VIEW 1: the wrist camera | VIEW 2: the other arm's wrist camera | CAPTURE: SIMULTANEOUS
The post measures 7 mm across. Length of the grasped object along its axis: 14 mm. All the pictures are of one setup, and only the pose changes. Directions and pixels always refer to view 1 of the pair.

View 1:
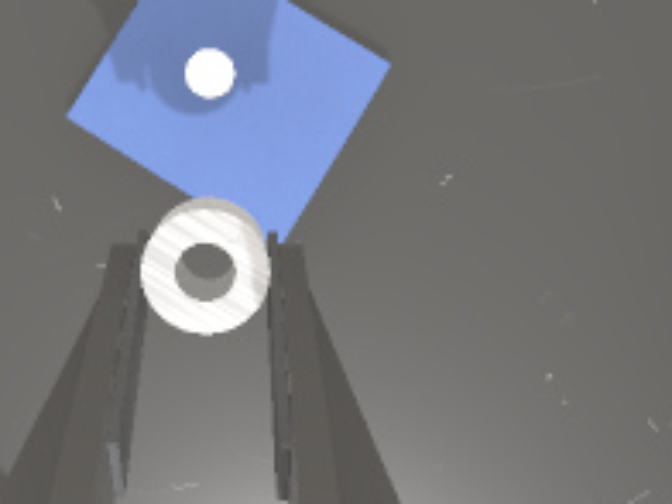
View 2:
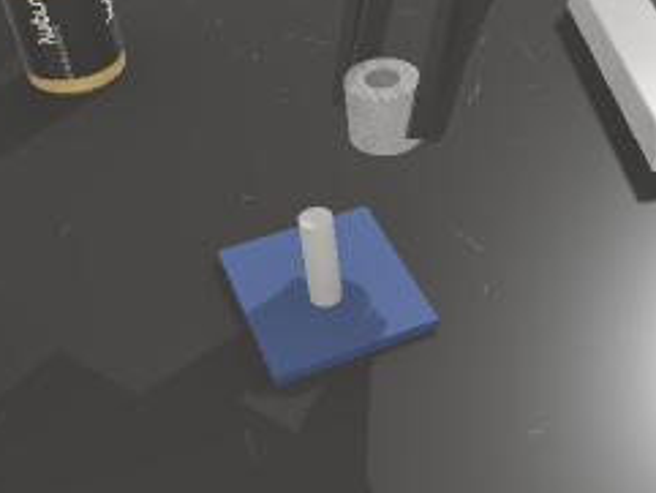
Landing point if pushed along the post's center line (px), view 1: (209, 246)

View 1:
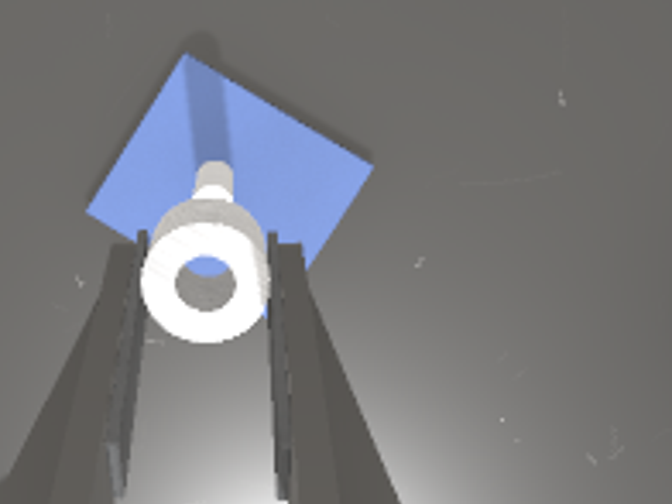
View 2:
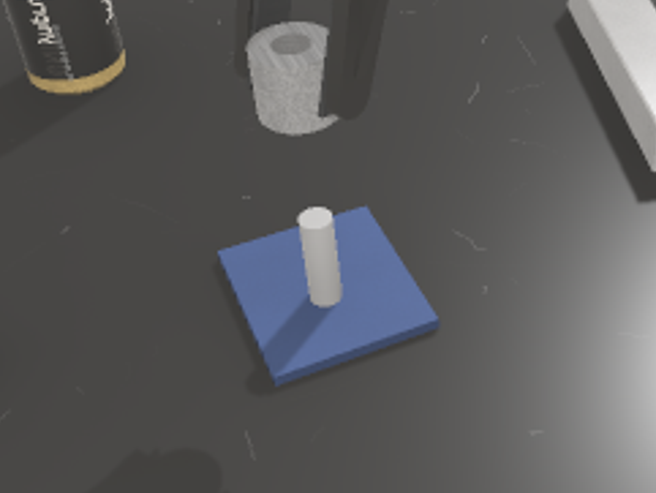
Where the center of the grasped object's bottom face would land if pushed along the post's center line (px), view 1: (212, 206)
